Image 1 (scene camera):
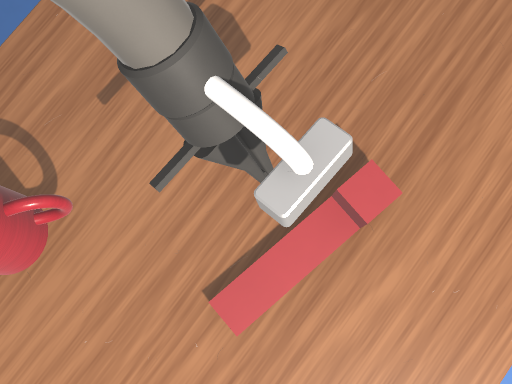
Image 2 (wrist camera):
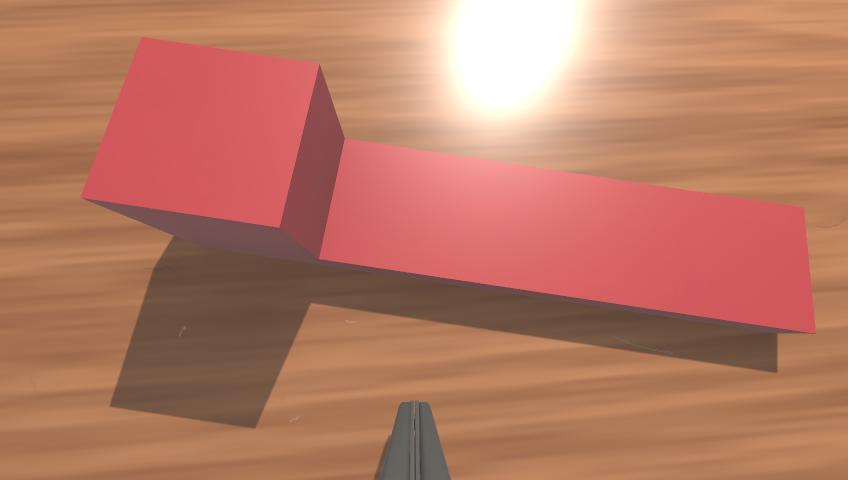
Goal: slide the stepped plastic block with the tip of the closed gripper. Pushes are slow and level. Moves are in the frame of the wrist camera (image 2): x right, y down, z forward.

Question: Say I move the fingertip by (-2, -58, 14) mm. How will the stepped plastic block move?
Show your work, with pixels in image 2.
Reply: The push goes from (414, 409) to (409, 185).
In image 2, it goes mostly up.
The center of mass is at (412, 205). Projected to the push's height, it's at (412, 211).
The push's line passes through the center of mass.
Pushing up, through the center of mass, slides it with almost no turn.
Answer: It slides along with almost no turn.
